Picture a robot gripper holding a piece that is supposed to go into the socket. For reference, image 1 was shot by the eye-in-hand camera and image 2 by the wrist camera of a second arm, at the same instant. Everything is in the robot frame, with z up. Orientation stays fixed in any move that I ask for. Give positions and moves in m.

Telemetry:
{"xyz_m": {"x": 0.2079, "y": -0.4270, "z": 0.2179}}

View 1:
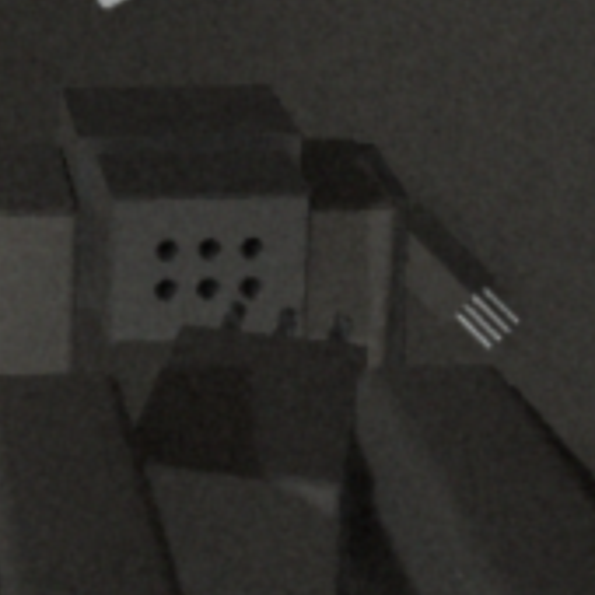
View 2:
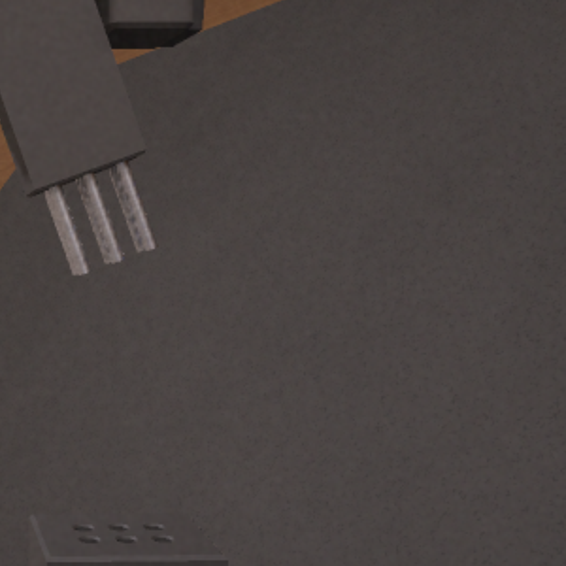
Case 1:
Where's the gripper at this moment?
{"x": 0.2079, "y": -0.4270, "z": 0.2179}
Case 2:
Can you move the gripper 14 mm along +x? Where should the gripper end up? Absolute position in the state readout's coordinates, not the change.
{"x": 0.2219, "y": -0.4270, "z": 0.2179}
